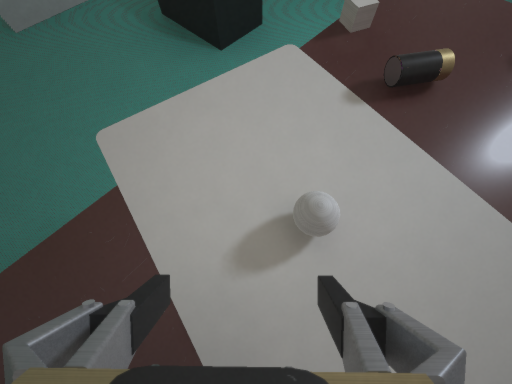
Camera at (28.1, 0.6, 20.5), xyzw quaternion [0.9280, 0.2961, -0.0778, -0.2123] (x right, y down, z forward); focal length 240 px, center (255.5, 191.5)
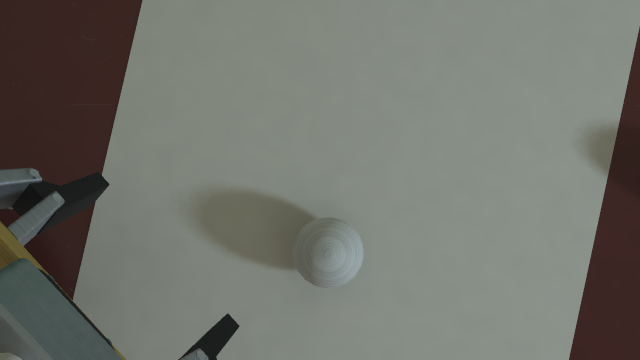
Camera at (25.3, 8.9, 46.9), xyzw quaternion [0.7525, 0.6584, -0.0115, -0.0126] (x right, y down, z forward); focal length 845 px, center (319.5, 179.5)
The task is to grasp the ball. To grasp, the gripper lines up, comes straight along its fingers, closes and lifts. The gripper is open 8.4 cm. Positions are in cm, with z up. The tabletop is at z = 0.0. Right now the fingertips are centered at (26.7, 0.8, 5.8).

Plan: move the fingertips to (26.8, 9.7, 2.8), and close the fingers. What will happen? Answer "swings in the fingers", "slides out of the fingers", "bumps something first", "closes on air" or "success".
success
